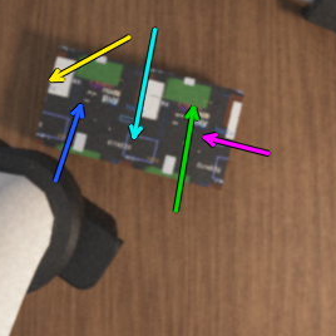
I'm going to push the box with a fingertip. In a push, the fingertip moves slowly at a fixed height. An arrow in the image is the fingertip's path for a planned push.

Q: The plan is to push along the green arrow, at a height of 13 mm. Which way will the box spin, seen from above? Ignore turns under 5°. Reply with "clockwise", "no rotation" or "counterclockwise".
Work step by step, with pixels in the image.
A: The push goes from (175, 210) to (193, 107).
In the image, it goes mostly up.
The center of mass is at (138, 119).
The push's line passes right of the center of mass.
Pushing up, right of the center of mass, turns it counterclockwise.
Answer: counterclockwise
